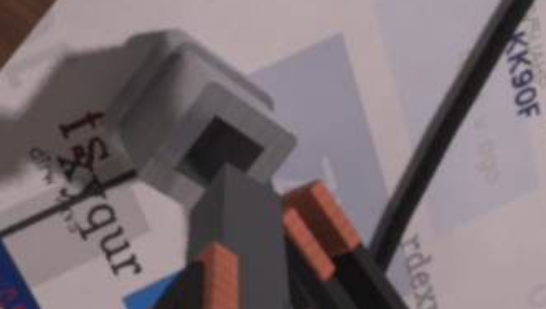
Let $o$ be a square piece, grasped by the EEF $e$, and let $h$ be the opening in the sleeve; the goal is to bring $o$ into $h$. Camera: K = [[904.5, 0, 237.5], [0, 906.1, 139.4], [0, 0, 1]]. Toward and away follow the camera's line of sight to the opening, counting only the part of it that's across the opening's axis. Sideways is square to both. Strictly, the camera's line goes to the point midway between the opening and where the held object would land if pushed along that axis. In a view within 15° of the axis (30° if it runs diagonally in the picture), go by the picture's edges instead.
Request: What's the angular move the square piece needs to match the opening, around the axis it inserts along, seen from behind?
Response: 7 degrees clockwise
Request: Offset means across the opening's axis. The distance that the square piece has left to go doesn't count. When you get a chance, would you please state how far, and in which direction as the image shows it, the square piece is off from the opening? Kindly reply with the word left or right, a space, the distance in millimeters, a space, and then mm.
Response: left 2.5 mm
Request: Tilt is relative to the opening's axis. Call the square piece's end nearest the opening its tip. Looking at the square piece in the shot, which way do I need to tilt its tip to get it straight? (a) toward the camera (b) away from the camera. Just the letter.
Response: a
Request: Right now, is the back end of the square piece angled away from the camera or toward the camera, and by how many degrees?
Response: Toward the camera, 10 degrees
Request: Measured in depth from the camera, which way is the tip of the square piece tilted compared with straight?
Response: Away from the camera
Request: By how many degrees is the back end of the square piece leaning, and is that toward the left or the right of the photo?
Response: 15°, toward the left.
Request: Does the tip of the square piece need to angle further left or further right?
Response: Further left
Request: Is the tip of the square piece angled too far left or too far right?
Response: Too far right
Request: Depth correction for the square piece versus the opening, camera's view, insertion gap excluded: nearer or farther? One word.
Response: nearer
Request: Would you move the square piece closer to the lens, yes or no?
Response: Yes
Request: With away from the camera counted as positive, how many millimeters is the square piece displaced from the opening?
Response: 0.7 mm
